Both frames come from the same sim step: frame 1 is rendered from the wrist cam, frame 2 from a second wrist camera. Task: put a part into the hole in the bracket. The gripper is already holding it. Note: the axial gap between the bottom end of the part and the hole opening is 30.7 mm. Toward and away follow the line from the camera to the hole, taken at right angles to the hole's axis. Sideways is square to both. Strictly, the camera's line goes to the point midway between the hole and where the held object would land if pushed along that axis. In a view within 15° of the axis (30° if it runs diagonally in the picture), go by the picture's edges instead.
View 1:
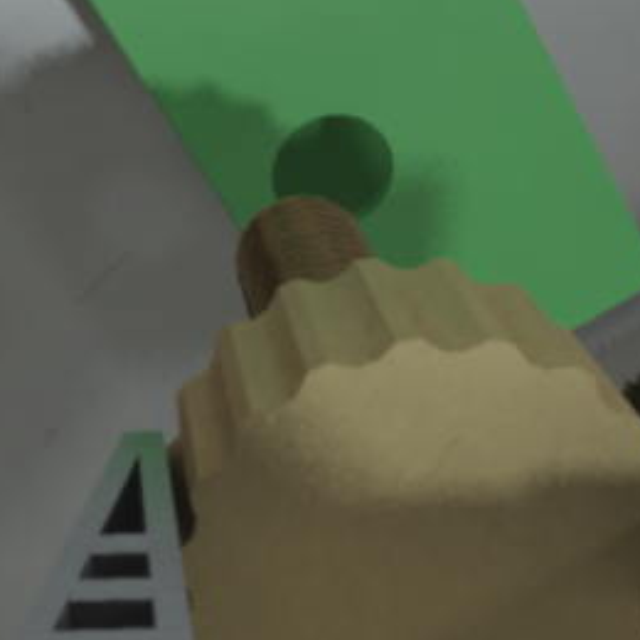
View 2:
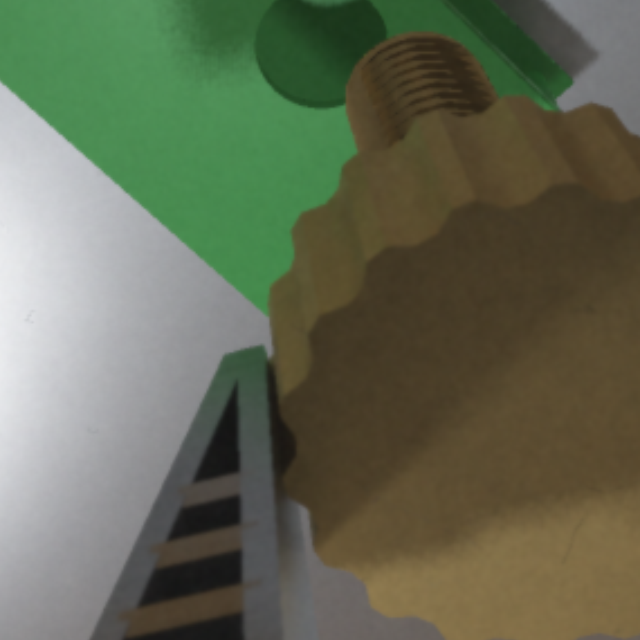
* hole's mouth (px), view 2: (321, 46)
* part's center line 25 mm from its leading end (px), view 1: (329, 327)
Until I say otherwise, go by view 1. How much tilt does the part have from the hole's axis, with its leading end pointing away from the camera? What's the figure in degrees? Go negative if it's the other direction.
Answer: 4
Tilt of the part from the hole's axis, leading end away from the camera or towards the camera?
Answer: away
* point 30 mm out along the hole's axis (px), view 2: (326, 118)
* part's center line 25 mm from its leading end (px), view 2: (448, 174)
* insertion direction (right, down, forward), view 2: [0.06, -0.31, 0.95]
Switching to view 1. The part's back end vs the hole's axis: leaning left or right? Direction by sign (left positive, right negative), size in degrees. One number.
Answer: 2
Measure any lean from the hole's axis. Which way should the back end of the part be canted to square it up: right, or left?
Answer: It should be canted right.
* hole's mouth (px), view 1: (332, 172)
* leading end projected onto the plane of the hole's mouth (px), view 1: (259, 179)
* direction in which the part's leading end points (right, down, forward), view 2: [-0.02, -0.33, 0.94]
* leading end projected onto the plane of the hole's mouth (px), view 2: (399, 24)
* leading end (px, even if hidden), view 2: (416, 95)
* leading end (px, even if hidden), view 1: (299, 254)
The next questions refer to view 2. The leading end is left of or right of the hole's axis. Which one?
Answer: right
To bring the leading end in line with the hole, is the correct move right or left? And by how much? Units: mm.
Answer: left, 12.6 mm
